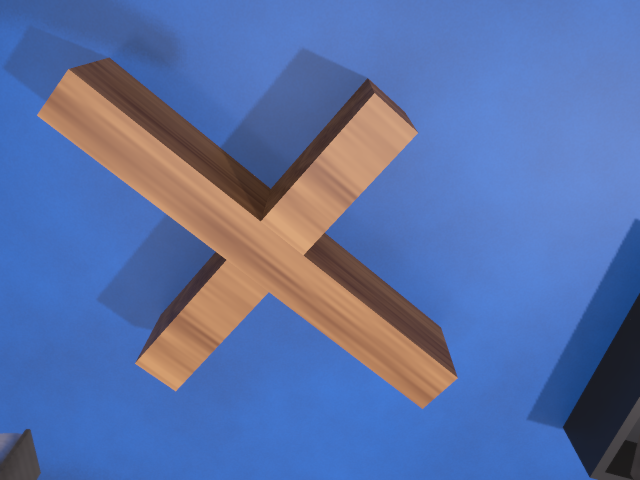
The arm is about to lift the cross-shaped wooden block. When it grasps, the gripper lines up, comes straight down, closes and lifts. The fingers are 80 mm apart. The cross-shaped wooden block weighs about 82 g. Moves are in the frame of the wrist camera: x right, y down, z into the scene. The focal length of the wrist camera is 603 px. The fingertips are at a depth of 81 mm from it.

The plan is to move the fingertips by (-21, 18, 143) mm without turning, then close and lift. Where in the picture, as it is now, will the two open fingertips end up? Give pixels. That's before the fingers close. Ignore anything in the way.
(161, 365) and (376, 365)

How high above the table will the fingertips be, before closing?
11 mm

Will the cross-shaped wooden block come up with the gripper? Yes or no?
No
